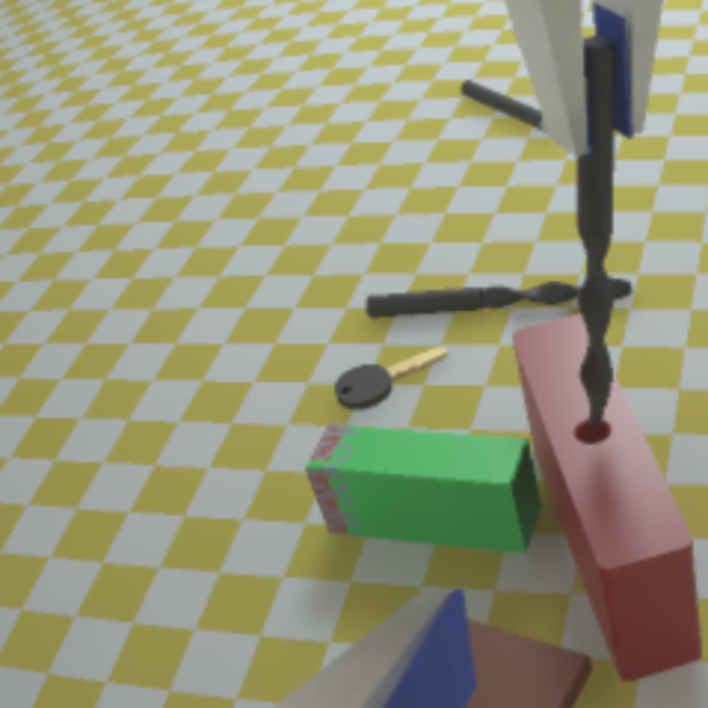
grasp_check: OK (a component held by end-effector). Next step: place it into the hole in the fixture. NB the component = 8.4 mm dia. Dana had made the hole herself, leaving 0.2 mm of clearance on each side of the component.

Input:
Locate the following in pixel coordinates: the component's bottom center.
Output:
x=596, y=414

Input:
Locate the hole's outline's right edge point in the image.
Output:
x=609, y=428

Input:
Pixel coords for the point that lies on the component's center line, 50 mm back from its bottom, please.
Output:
x=594, y=241

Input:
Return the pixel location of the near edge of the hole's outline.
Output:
x=594, y=442

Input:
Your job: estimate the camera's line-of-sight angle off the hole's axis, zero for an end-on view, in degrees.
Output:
48°

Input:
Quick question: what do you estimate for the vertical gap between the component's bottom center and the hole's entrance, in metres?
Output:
0.0077 m

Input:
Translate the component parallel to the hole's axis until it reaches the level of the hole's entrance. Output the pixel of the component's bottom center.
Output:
x=599, y=436

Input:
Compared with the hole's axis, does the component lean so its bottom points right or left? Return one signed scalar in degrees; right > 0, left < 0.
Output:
-6

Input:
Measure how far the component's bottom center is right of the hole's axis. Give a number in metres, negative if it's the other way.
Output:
+0.0016

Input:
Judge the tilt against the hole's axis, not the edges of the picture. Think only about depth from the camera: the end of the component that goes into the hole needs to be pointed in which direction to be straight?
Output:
Away from the camera

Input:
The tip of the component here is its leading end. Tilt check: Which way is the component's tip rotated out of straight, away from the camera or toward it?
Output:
The tip is rotated 3° toward the camera.
